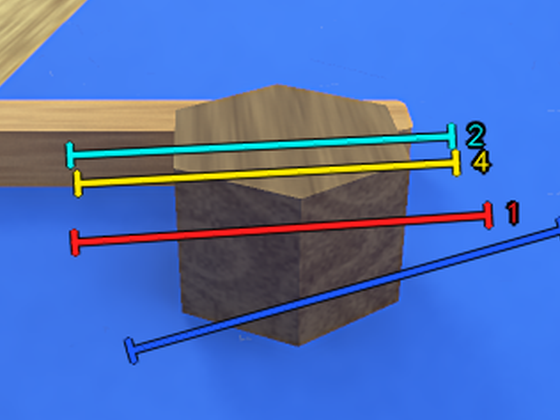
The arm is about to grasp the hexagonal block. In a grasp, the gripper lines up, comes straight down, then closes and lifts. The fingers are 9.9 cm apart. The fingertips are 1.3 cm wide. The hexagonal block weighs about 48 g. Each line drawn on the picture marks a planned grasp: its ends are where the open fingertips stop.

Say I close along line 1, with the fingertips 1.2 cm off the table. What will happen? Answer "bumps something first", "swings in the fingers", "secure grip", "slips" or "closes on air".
secure grip
